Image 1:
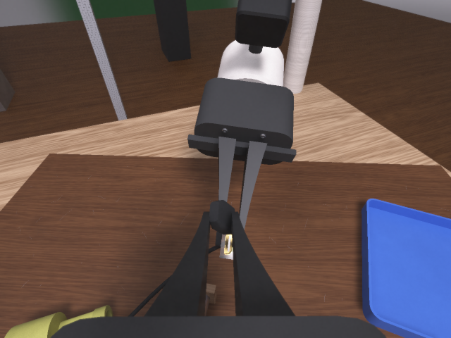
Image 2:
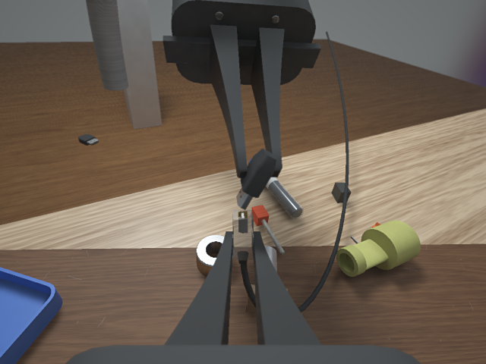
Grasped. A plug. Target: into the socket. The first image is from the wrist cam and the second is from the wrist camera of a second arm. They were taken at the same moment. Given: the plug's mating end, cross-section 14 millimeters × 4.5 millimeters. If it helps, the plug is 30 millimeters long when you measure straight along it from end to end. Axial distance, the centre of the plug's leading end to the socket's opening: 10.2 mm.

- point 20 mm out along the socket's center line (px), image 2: (242, 180)
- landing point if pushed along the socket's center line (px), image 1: (233, 225)

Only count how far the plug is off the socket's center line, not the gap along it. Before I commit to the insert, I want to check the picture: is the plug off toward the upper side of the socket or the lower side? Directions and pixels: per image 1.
It's off toward the upper side in the picture.

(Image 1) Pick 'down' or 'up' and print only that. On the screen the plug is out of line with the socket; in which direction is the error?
up

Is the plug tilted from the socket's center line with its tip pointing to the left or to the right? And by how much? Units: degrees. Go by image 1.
27° right

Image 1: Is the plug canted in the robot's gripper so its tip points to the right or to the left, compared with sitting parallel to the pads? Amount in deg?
27° right

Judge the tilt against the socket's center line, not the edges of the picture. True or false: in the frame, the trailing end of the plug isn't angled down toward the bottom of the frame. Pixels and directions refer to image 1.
True

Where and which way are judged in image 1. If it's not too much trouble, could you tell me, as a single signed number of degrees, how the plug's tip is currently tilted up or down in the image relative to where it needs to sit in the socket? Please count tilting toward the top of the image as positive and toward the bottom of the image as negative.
-13°

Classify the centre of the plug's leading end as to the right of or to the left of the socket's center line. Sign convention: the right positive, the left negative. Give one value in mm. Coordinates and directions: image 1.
3.2

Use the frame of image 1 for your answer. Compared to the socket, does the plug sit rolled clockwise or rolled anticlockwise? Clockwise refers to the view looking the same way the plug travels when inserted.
anticlockwise
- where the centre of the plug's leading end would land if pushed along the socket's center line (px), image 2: (240, 221)
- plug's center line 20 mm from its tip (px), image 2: (259, 170)
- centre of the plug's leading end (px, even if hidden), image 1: (234, 224)
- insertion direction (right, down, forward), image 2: [0.00, 0.99, 0.14]
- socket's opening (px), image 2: (242, 214)
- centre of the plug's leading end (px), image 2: (240, 202)
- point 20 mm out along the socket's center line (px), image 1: (230, 244)
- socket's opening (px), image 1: (229, 243)
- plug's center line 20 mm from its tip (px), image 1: (221, 216)
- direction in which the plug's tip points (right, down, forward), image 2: [-0.48, 0.83, 0.28]

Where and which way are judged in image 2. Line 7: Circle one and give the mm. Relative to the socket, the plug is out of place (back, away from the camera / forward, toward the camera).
Forward, toward the camera, 13.6 mm

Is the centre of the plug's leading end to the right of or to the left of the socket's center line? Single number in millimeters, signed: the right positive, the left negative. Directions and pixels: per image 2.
-1.3
